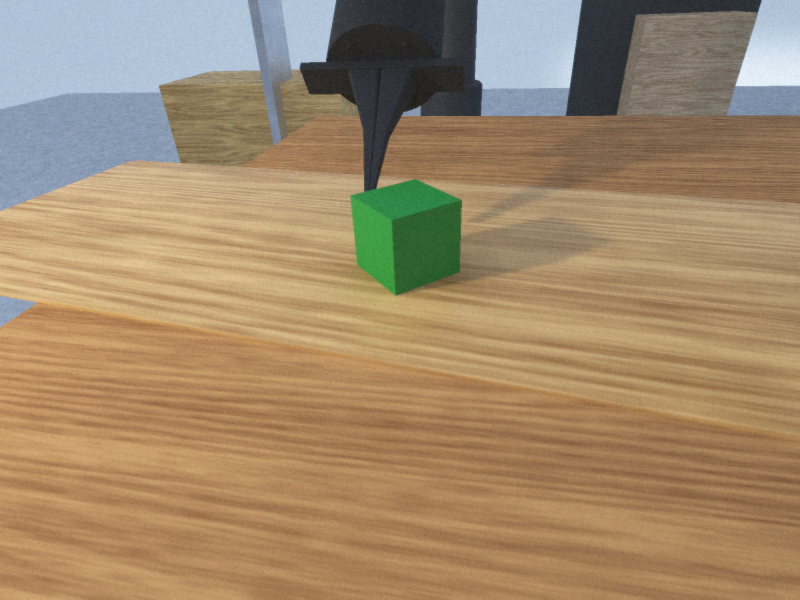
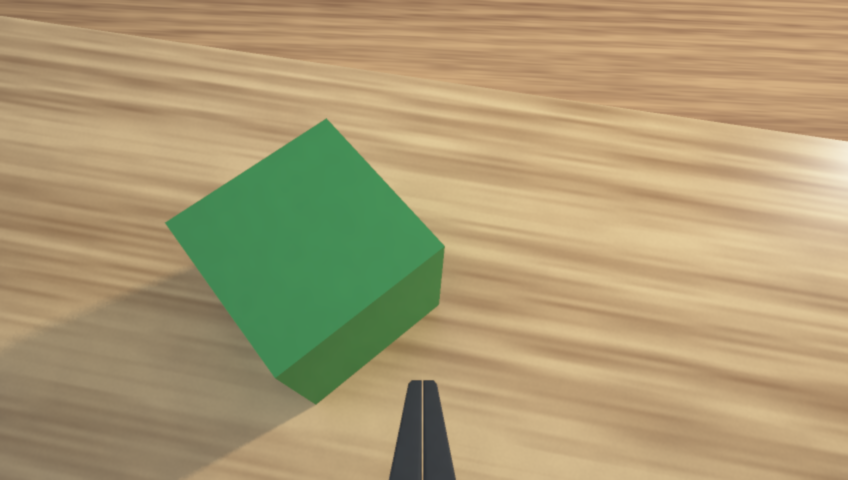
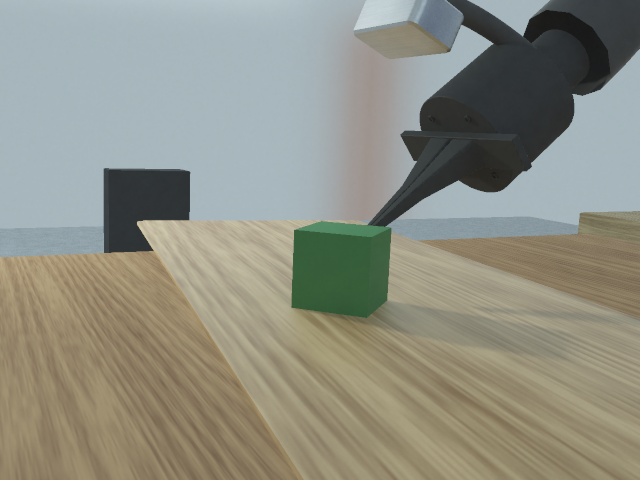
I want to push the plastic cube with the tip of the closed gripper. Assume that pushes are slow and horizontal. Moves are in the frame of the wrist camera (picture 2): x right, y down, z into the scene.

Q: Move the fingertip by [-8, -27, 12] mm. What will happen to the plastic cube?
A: It slides, and turns counterclockwise by about 20° (seen from above).

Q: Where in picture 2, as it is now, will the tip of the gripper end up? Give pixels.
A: [388, 252]

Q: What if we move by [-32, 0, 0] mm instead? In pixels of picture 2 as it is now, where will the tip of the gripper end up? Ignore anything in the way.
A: [263, 385]
